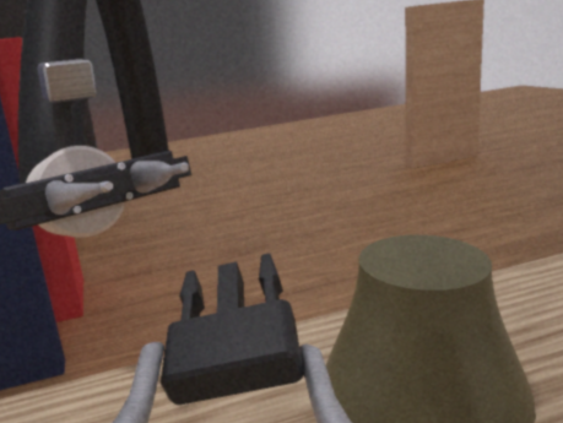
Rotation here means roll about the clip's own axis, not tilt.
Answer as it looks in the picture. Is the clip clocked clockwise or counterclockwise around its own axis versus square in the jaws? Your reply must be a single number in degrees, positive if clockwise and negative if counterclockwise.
-17
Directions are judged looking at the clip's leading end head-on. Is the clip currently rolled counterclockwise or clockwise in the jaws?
Clockwise
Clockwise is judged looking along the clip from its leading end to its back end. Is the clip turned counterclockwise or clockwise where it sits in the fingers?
Clockwise
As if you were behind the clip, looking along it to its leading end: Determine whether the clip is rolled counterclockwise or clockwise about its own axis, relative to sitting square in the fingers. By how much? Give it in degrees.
17 deg counterclockwise
